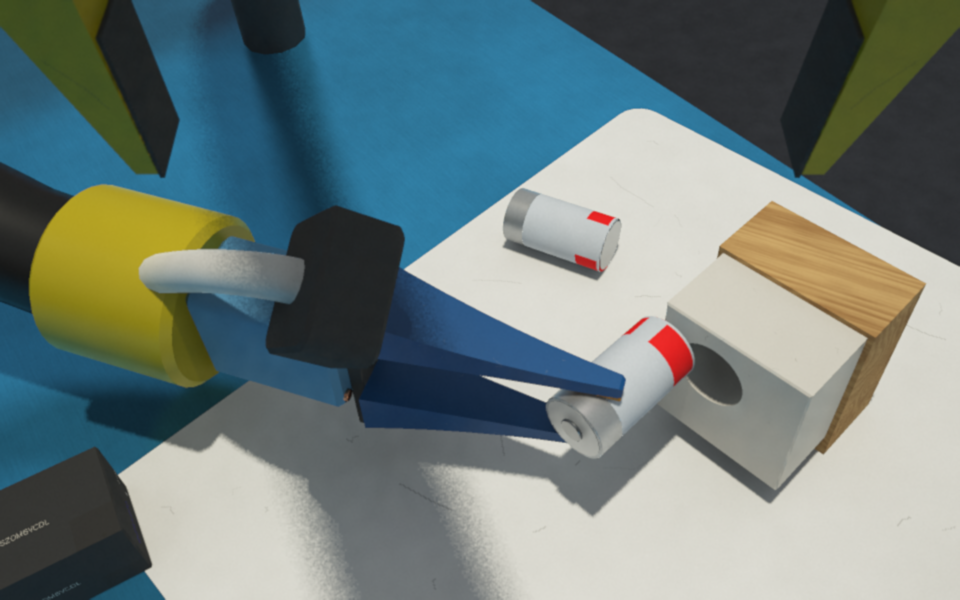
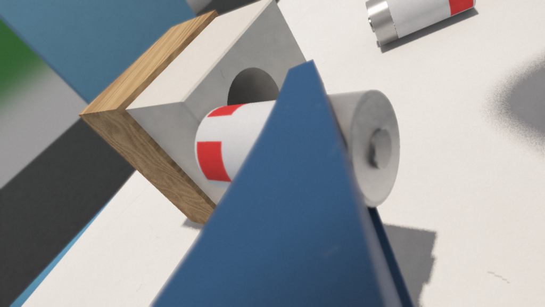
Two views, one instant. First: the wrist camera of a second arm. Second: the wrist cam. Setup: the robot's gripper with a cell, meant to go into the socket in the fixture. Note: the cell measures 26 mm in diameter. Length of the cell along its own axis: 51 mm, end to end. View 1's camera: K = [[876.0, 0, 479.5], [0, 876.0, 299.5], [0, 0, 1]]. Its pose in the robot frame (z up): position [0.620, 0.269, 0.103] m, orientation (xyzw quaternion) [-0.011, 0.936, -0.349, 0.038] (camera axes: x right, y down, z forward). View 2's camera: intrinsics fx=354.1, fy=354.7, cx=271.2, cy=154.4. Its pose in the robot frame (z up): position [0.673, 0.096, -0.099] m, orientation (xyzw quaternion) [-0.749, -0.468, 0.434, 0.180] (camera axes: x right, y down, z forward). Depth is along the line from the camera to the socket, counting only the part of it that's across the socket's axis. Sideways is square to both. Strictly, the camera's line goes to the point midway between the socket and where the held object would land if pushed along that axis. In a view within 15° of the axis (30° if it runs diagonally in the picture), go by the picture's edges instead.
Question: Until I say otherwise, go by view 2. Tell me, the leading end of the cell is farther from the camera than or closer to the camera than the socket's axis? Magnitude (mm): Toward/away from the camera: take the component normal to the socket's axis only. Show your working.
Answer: View 2: tip at (227, 147), socket at (257, 108)
View 1: tip at (666, 344), socket at (709, 374)
Let g be the gap along the axis, d the offset away from view 2's camera, and s the offset downward in view 2
s ≈ 12.4 mm
In view 2 it looks -10.5 mm out along the axis: 0.72 g + 0.69 d - 0.05 s = -10.5
In view 1 it looks -18.3 mm across the axis (down is positive): 0.92 d - 0.39 s = -18.3
Solving: g = 0.3 mm, d = -14.6 mm
Final answer: 14.6 mm closer
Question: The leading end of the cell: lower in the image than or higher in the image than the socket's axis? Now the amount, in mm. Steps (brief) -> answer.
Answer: Tip at (227, 147), socket at (257, 108)
Gap along the axis ≈ 0.2 mm
Pushed straight in, it lands at (227, 147)
Its miss has a component of 38.0 px down in the image
Scale that way ≈ 3.05 px/mm
Offset = 38.0 / 3.05 = 12.5 mm
Final answer: 12.5 mm lower
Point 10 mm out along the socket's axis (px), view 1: (691, 391)
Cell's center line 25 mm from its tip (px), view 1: (621, 385)
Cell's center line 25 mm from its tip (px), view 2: (289, 148)
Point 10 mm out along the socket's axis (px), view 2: (279, 105)
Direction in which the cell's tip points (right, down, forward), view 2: [-0.75, -0.02, 0.66]
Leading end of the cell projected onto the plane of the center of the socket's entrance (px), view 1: (666, 344)
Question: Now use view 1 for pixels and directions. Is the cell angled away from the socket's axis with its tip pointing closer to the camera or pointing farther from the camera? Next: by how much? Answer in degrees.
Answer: 0°
